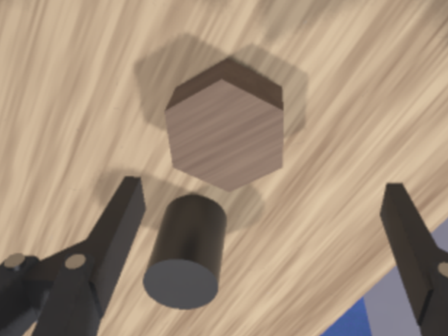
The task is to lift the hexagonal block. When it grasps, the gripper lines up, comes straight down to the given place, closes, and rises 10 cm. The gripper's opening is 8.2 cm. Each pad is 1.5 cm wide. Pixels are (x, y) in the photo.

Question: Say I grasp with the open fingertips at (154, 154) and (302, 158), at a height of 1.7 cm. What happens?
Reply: It's held firmly, and lifts cleanly.
